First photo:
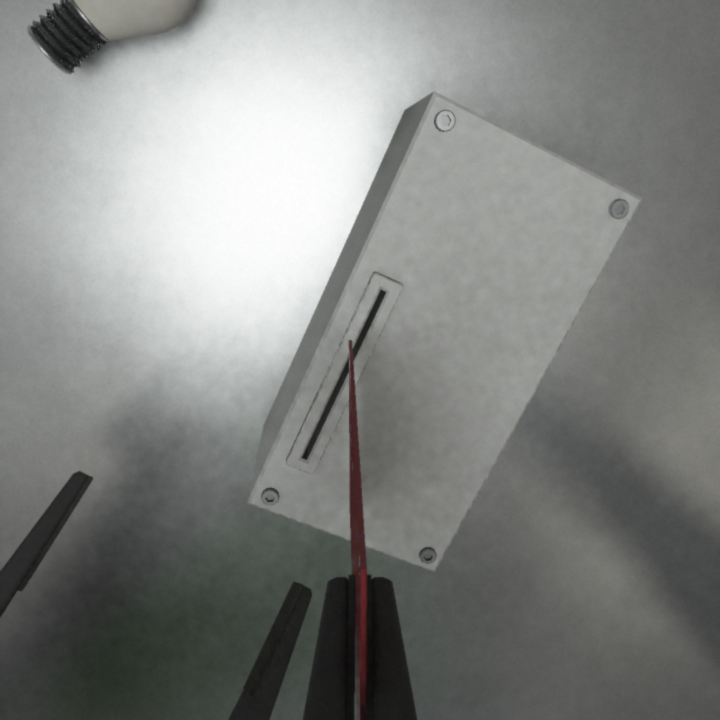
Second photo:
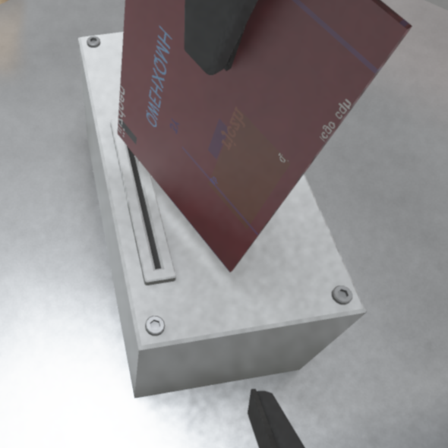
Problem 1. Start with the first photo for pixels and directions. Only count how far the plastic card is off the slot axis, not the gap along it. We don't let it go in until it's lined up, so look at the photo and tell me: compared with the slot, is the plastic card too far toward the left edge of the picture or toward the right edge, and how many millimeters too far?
Toward the right edge, 0.7 mm

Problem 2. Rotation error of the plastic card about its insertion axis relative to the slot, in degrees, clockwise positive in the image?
-25

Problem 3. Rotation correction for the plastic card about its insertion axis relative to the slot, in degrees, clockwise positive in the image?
+25

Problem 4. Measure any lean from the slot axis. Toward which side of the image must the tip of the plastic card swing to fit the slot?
Left

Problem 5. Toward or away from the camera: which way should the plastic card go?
Toward the camera

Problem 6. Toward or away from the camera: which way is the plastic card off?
Away from the camera

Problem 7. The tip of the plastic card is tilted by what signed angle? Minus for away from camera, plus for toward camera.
+6°

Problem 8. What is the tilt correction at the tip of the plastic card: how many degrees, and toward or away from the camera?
6° away from the camera

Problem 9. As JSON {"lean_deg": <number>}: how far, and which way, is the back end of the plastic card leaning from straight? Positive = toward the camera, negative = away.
{"lean_deg": -6}
